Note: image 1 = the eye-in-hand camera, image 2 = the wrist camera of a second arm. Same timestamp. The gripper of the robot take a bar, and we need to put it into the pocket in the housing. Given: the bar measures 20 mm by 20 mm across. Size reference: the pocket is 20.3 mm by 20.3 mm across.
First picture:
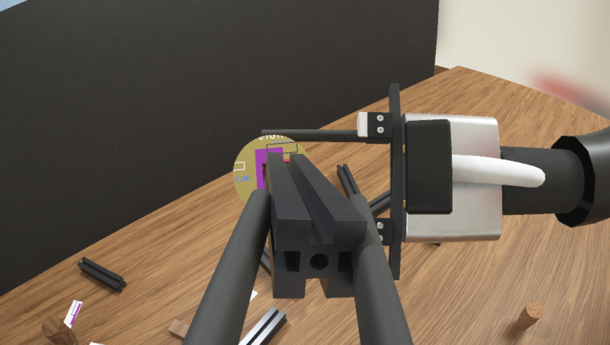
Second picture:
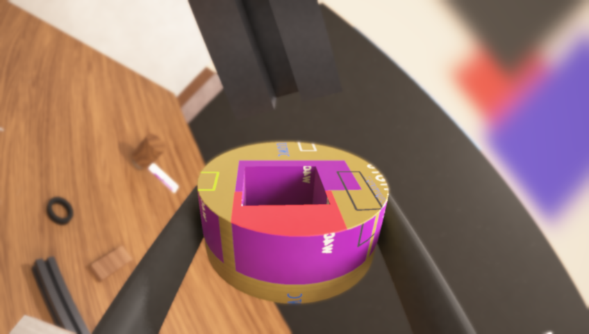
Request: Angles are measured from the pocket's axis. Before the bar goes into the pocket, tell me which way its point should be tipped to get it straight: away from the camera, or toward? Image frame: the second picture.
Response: Toward
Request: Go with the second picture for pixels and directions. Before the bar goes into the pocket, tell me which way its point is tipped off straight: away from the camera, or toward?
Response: Away
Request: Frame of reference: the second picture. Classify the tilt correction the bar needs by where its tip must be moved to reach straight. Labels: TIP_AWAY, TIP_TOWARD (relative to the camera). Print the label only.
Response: TIP_TOWARD
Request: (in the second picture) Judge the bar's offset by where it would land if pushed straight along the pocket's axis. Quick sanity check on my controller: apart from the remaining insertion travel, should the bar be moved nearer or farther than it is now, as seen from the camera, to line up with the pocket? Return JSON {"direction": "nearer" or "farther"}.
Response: {"direction": "farther"}
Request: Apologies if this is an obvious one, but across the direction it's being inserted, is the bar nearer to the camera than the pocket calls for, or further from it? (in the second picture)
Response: nearer
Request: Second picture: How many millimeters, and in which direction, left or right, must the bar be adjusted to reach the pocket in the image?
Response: 0.6 mm, left
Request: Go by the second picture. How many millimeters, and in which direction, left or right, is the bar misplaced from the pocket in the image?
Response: 0.6 mm, right
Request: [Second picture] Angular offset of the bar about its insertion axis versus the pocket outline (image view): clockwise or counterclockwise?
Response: clockwise
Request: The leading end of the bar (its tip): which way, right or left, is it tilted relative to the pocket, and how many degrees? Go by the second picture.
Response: Right, 20°
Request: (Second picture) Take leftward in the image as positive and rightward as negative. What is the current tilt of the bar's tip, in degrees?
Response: -20°
